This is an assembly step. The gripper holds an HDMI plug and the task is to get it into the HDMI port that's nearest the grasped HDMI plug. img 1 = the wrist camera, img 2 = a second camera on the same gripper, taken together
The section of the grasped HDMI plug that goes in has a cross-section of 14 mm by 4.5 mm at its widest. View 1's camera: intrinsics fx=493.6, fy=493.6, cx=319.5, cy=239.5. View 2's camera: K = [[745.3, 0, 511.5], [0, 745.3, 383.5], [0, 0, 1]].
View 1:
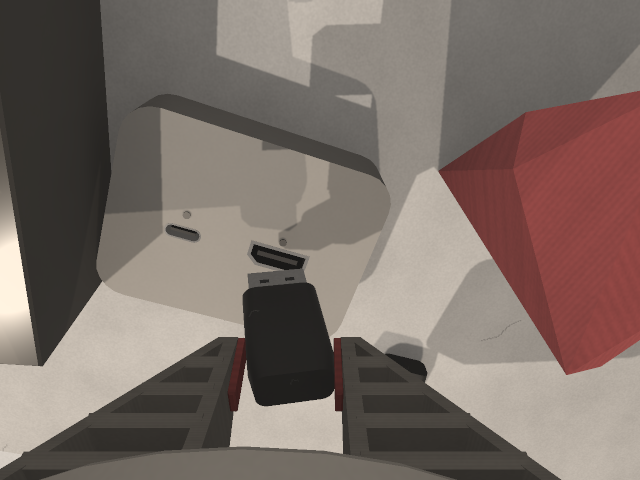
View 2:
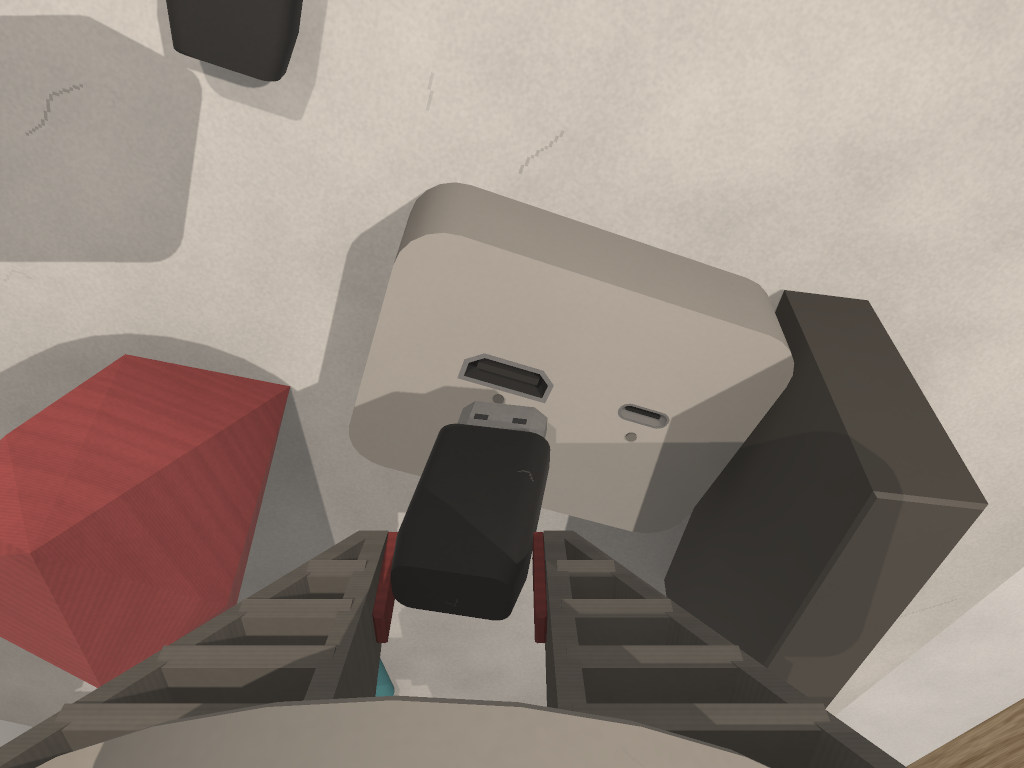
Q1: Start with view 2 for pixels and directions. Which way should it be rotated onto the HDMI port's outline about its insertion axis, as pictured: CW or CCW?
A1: CW

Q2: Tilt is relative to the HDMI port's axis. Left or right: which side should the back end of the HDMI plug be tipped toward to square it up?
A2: Right

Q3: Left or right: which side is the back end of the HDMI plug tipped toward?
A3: Left

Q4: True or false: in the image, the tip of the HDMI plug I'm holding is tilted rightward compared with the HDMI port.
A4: True

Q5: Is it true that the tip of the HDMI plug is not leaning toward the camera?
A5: Yes

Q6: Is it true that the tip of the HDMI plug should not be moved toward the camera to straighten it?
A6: No
